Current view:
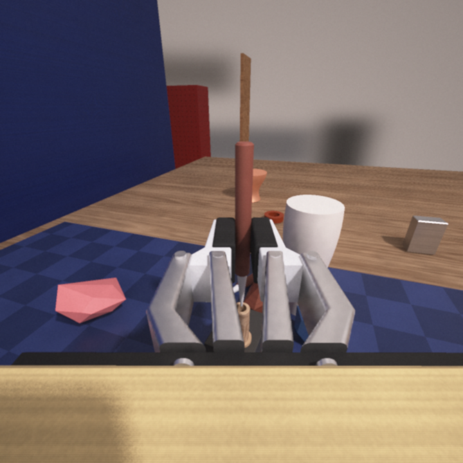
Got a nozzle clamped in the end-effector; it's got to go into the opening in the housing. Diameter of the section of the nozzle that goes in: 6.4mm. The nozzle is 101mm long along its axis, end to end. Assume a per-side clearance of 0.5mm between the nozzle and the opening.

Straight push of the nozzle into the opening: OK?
Yes. It's lined up and straight, so slide it straight in.
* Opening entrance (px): (241, 307)
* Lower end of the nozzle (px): (241, 305)
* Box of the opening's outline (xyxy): [235, 303, 246, 312]
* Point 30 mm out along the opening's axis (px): (241, 270)
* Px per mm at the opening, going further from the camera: 1.1
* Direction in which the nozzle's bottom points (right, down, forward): [0.00, 0.89, 0.45]
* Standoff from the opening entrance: 0.15 cm
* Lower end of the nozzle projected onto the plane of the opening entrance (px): (241, 307)
